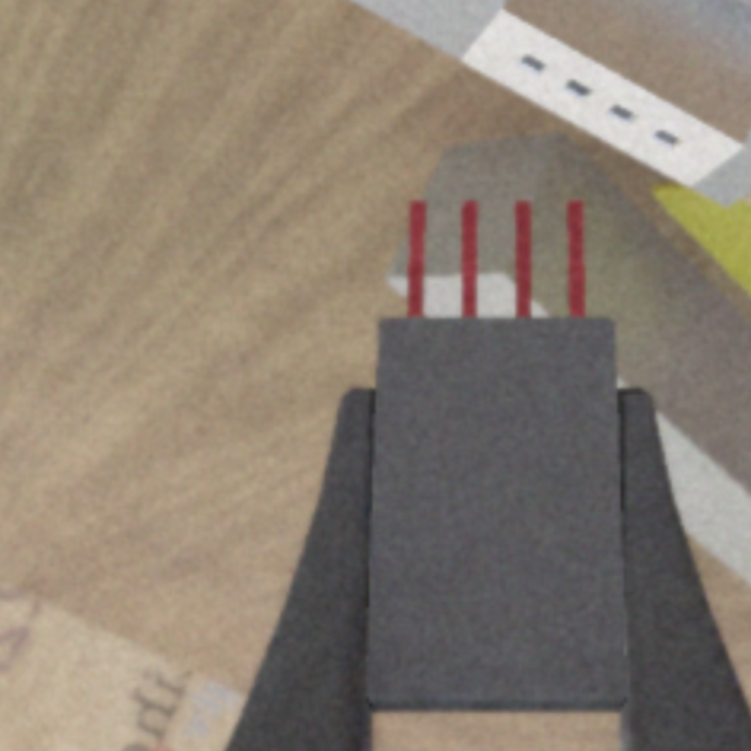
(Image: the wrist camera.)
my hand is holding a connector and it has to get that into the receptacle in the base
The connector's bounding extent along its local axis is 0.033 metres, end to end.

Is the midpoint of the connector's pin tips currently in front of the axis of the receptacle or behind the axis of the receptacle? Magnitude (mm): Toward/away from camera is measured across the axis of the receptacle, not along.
Behind, 2.9 mm
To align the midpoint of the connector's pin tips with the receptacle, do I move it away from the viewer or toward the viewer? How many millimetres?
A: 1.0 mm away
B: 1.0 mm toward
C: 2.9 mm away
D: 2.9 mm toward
D
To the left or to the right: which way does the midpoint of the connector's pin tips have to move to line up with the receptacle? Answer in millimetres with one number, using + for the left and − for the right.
-3.8
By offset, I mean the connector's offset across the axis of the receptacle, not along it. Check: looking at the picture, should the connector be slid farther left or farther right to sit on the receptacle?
Farther right
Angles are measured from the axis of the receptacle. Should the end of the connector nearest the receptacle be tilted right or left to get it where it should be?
right
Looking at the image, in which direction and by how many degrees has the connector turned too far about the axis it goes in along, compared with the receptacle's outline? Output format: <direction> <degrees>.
counterclockwise 21
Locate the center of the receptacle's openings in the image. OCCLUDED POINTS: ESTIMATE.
[600, 102]
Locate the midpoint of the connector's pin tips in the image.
[496, 203]
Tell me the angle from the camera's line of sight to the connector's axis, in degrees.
63 deg
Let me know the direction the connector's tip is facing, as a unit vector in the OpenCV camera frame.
[0.00, -0.91, 0.42]
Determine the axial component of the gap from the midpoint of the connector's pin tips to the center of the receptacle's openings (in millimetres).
8.6 mm
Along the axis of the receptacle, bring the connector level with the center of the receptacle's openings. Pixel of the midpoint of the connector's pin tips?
[540, 101]
